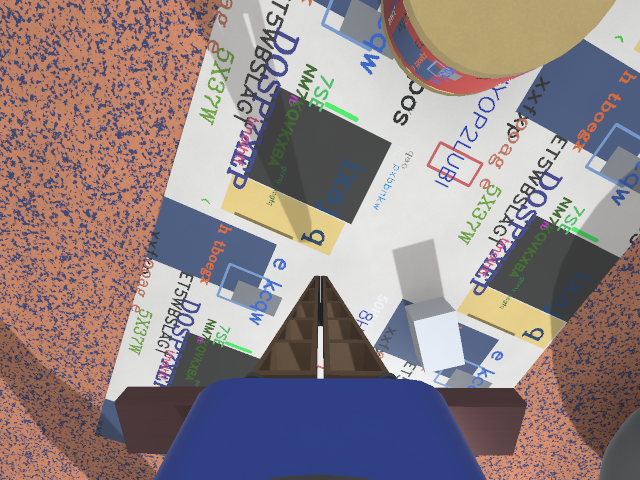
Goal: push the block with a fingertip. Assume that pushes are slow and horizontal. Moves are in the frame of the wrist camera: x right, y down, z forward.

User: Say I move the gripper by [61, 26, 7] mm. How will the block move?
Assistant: It slides, and turns clockwise by about 15° (seen from above).

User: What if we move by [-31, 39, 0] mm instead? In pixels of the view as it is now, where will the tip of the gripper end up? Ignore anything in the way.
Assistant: [267, 351]

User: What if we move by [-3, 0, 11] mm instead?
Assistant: [315, 282]
